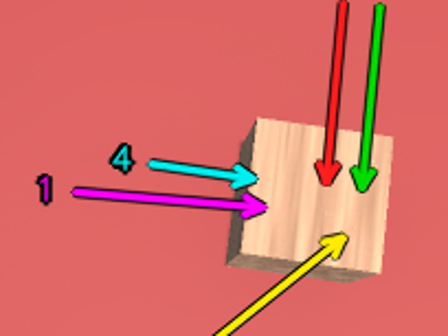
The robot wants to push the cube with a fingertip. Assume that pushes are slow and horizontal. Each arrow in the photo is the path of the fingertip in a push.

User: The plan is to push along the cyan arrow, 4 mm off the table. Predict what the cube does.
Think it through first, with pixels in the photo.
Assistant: The push goes from (151, 164) to (253, 178).
In the photo, it goes mostly right.
The center of mass is at (304, 205). Projected to the push's height, it's at (296, 211).
The push's line passes above the center of mass.
Pushing right, above the center of mass, turns it clockwise.
Answer: It slides, and turns clockwise by about 15° (seen from above).
